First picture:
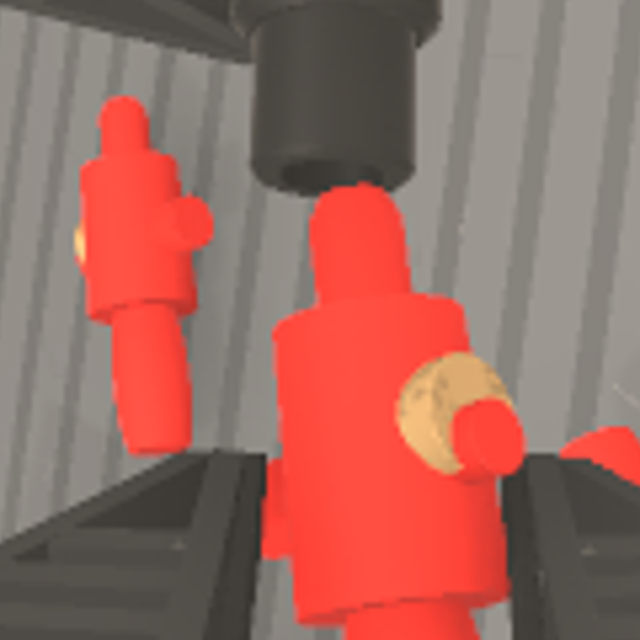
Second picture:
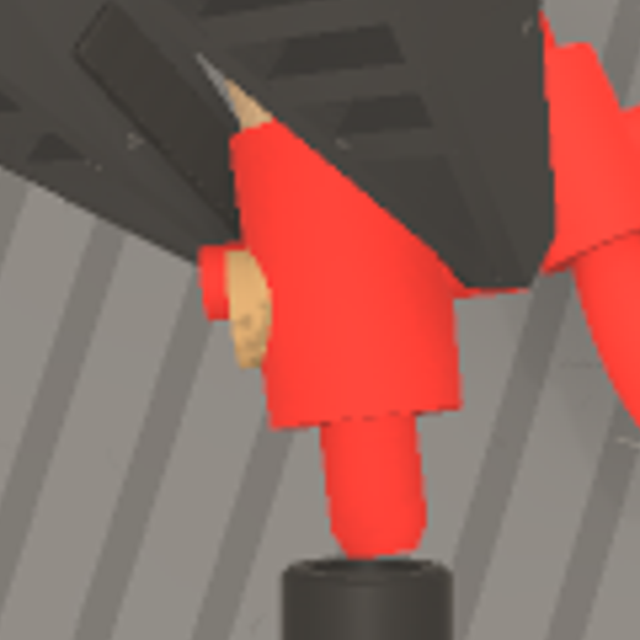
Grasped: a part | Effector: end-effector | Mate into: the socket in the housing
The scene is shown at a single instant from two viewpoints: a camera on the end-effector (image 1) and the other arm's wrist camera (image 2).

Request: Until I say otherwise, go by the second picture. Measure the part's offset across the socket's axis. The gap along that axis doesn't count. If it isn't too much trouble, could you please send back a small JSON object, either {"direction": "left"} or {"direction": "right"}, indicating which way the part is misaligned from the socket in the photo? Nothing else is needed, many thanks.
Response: {"direction": "right"}
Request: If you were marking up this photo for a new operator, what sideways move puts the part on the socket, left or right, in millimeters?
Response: Left, 1 mm
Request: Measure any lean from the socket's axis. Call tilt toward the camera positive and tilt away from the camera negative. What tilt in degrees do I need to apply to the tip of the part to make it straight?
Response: -5°
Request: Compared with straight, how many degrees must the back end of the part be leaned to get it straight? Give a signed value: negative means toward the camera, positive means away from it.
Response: -5°
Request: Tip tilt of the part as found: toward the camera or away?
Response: As found, the tip is tilted 5° toward the camera.
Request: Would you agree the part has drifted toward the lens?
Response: No
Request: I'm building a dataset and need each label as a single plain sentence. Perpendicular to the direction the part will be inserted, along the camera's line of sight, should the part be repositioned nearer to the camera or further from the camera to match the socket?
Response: It should be repositioned nearer to the camera.
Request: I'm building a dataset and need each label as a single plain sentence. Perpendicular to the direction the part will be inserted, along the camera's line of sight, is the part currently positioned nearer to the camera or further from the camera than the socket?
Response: It is positioned further from the camera.
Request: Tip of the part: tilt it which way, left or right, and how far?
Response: 7° to the left
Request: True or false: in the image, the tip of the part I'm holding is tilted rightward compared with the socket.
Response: True
